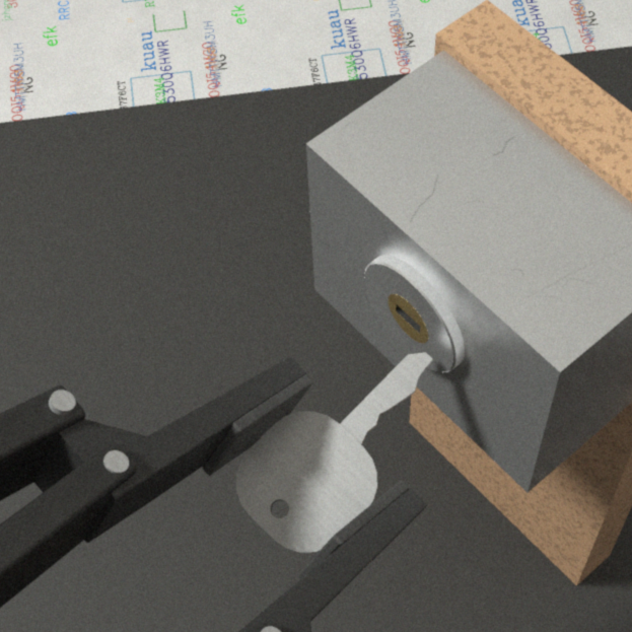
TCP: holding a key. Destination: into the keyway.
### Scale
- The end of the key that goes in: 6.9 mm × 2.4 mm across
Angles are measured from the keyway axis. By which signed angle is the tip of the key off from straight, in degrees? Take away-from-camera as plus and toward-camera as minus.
-13.1°
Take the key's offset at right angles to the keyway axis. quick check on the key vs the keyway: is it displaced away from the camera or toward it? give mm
toward the camera, 1.1 mm
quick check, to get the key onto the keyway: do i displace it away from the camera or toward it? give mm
away from the camera, 1.1 mm
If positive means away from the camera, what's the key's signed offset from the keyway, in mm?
-1.1 mm
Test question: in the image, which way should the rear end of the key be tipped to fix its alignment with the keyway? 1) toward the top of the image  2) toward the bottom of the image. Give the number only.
1
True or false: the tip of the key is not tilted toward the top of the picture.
False
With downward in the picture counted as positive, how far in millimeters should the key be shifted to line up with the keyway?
-9.2 mm
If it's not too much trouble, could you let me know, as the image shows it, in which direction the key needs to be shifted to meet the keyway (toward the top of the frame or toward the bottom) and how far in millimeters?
Toward the top of the frame, 9.2 mm
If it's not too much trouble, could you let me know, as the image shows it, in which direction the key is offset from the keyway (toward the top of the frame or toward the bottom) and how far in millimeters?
Toward the bottom of the frame, 9.2 mm
